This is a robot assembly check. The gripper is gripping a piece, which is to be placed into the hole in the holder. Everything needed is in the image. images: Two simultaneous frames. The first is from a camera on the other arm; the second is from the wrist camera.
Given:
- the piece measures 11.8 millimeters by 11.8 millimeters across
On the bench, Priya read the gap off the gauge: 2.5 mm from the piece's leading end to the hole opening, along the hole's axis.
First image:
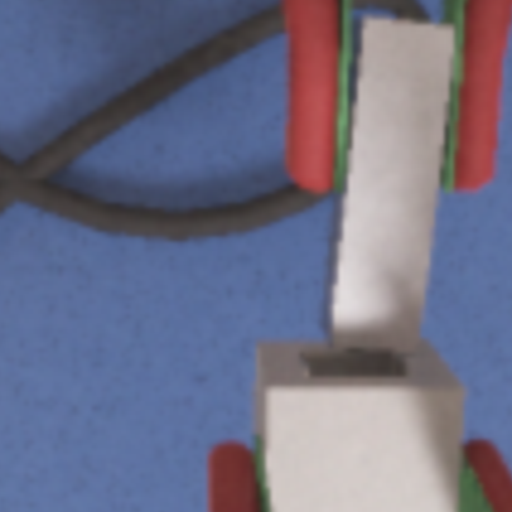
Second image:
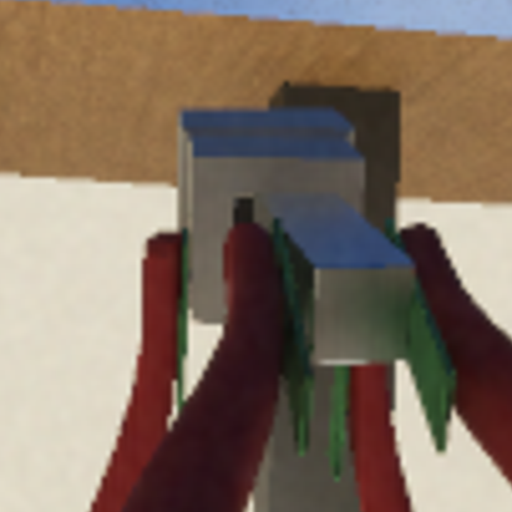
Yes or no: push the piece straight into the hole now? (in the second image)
No. Swing the piece's rear end 5° to the left, pivoting on its tip. Shift the piece 2.0 mm to the left and 2.1 mm toward the bottom of the picture. Then guide it straight in.
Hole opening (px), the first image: (354, 362)
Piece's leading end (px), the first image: (367, 340)
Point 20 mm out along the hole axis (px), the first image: (358, 214)
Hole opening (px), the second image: (277, 242)
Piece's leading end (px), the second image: (292, 231)
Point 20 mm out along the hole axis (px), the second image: (290, 276)
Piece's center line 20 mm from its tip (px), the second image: (321, 265)
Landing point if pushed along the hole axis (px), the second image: (291, 227)
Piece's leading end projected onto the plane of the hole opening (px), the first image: (366, 358)
